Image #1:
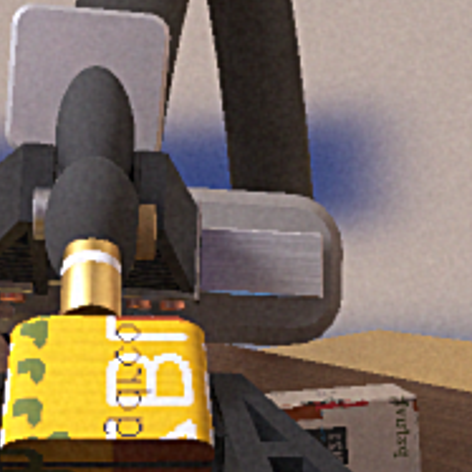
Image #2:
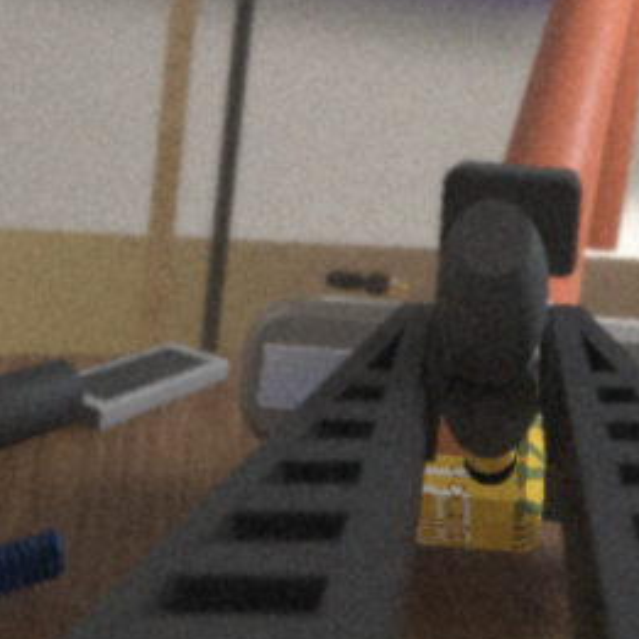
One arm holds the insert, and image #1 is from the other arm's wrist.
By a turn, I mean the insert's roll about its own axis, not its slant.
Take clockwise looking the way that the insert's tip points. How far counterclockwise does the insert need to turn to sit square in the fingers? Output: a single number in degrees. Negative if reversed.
+3
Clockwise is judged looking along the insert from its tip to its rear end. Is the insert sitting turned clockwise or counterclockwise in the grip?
counterclockwise
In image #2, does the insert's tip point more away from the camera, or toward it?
away
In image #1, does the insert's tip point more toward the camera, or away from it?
toward
